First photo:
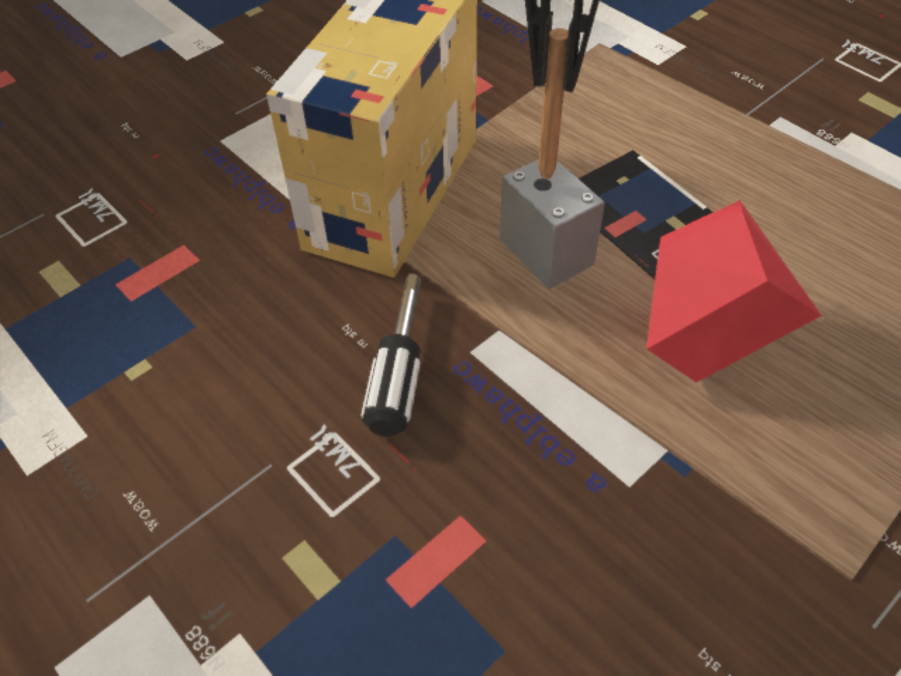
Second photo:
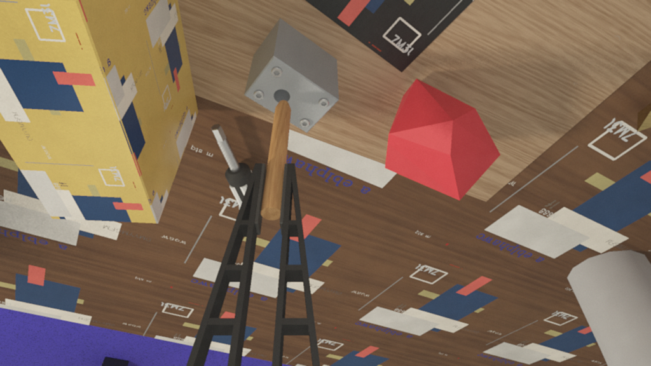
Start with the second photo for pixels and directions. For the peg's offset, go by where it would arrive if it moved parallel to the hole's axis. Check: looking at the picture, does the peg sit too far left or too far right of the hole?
Too far right
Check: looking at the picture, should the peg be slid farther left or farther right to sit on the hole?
Farther left
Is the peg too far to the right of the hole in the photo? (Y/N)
Y
